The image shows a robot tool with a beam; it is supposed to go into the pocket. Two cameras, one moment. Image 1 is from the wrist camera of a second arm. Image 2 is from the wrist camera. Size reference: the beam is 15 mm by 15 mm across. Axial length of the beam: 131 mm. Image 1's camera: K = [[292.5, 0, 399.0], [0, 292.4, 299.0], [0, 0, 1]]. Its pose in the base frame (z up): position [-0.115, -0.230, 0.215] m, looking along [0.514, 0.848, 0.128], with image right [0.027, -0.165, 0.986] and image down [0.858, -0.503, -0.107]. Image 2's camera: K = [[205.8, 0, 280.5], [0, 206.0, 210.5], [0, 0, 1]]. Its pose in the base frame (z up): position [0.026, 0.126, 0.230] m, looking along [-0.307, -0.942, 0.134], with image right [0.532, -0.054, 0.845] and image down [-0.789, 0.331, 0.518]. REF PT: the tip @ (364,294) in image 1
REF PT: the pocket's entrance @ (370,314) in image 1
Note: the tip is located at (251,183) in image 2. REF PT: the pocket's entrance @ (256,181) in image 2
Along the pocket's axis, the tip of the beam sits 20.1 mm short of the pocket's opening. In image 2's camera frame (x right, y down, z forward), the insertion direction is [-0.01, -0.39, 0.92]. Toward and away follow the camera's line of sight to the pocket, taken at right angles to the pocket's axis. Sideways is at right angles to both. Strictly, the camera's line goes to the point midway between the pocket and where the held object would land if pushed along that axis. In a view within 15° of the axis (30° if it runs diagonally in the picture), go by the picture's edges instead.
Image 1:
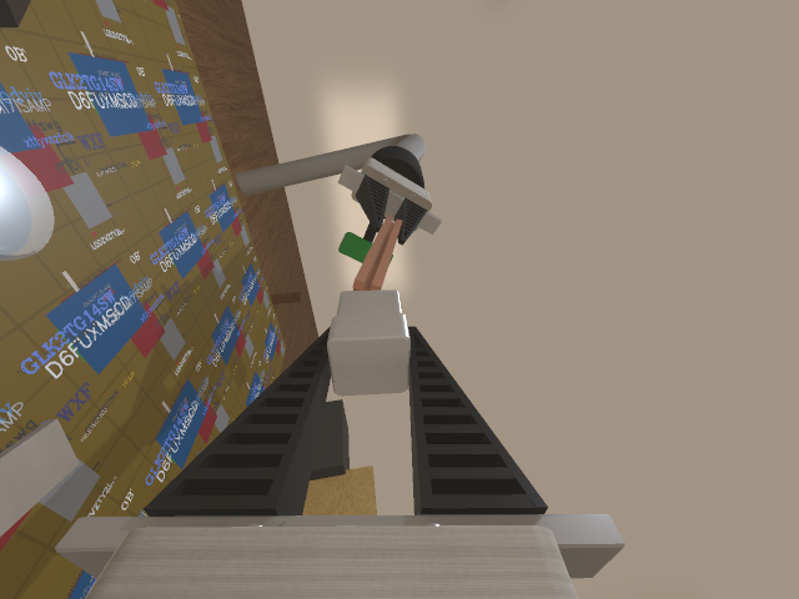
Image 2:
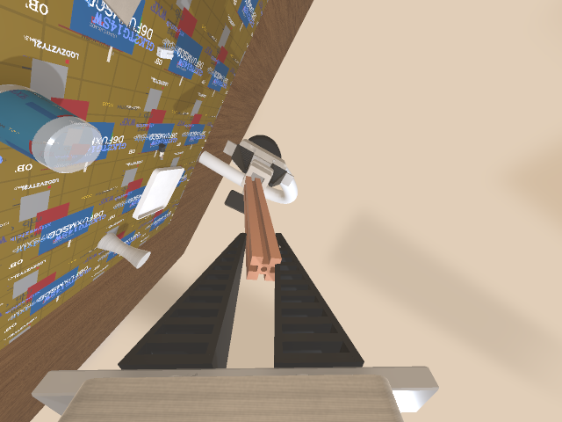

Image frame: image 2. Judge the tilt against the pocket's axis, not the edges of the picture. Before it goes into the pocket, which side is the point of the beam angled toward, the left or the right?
It's angled toward the left.

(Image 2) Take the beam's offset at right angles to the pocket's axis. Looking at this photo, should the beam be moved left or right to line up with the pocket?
It should be moved right.

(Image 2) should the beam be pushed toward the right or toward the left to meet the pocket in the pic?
toward the right

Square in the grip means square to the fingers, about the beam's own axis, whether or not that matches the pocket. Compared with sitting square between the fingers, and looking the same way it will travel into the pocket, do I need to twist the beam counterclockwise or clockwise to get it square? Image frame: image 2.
counterclockwise

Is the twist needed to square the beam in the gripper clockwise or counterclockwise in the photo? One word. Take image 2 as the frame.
counterclockwise

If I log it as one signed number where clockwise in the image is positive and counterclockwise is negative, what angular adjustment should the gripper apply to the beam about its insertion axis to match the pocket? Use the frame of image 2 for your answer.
15°
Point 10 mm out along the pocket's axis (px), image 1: (370,303)
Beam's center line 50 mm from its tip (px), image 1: (379,259)
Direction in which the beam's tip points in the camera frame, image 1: [-0.10, 0.51, -0.86]
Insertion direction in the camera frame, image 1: [0.08, 0.52, -0.85]
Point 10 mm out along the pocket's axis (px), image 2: (255,183)
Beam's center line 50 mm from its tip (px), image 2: (254,203)
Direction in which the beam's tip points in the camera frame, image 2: [-0.17, -0.45, 0.88]
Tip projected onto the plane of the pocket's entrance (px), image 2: (253,179)
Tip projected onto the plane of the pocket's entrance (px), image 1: (364,315)
